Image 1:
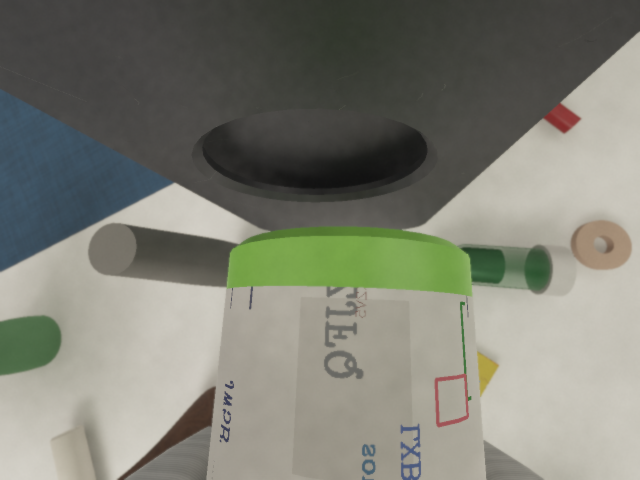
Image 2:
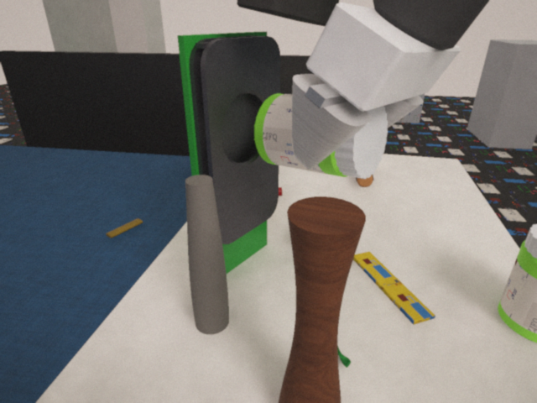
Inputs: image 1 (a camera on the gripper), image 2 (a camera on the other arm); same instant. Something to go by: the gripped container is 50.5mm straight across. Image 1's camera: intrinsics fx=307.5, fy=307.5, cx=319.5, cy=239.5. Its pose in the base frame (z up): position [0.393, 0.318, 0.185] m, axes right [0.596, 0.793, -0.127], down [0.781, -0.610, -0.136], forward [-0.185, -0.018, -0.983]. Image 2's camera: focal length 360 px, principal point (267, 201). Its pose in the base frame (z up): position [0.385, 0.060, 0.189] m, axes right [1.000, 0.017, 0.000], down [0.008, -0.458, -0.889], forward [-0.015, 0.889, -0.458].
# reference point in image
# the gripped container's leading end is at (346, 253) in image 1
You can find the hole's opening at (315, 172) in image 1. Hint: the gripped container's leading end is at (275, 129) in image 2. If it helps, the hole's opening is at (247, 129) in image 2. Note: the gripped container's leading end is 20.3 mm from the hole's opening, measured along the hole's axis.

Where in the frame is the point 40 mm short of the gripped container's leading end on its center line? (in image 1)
(342, 452)

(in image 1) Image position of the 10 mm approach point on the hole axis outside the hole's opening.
(315, 212)

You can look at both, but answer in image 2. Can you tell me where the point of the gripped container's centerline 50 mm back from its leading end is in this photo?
(335, 136)

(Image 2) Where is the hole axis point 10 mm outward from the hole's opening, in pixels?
(258, 131)

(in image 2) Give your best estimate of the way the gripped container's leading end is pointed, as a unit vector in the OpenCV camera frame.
[-0.77, -0.21, 0.60]

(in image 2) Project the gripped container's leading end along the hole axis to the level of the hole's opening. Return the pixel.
(254, 124)

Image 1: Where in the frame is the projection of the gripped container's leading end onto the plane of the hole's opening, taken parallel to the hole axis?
(345, 168)

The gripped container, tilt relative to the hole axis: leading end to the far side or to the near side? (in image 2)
far side

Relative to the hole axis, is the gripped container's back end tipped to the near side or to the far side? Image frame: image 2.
near side

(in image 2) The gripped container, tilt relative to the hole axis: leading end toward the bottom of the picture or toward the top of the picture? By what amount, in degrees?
down, 4.5°

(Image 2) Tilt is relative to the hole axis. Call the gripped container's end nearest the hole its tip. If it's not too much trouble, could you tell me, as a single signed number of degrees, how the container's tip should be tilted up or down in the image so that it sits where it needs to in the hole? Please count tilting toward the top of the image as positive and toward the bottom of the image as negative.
+4.5°

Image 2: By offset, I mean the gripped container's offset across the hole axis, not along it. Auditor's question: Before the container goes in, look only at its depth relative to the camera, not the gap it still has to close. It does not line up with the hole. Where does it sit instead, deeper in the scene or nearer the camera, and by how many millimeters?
Deeper in the scene, 6.2 mm

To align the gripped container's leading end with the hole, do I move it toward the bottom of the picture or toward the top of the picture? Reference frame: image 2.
down

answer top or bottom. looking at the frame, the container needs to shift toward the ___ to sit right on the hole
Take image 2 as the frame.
bottom

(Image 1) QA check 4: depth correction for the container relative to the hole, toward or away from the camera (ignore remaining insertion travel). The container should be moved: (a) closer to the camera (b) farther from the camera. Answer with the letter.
b

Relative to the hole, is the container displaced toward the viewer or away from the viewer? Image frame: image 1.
Toward the viewer
